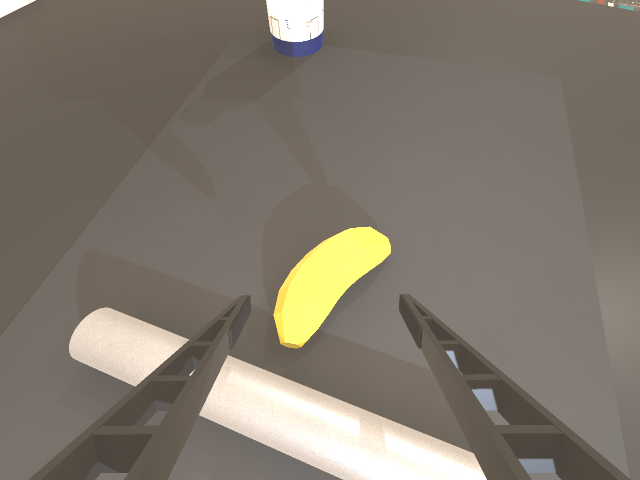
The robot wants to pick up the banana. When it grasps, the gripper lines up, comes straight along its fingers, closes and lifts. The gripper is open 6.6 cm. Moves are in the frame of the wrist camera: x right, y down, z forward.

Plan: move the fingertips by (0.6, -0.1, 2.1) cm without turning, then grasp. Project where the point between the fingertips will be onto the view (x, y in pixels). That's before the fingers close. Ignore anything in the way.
(336, 293)

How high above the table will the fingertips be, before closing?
3.2 cm

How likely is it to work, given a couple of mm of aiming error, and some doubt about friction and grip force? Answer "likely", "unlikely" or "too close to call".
unlikely

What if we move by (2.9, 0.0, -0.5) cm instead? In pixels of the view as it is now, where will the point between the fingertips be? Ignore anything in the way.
(392, 304)

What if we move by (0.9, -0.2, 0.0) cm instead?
(344, 297)

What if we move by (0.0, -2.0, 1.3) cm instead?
(324, 255)

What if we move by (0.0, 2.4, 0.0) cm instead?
(324, 355)

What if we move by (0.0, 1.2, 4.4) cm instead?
(323, 308)

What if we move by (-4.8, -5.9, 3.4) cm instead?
(235, 183)

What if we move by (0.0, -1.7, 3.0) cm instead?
(323, 261)

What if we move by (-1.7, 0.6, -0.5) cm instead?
(285, 318)
